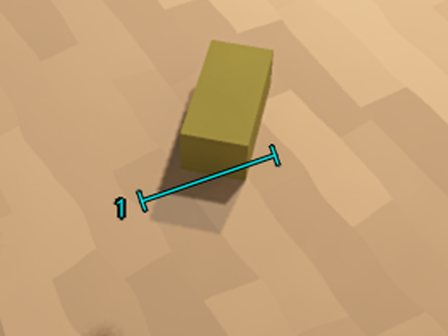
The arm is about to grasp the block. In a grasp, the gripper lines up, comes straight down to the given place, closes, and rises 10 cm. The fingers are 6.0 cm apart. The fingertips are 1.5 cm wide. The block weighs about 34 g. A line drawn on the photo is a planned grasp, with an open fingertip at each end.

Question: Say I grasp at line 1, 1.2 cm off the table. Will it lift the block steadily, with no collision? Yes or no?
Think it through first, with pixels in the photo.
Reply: Open fingertips: (142, 201) and (274, 155)
Way in: clear.
The fingers overlap it by 1.0 cm from their tips.
They only catch its edge, so the first finger pushes it aside.
Answer: No
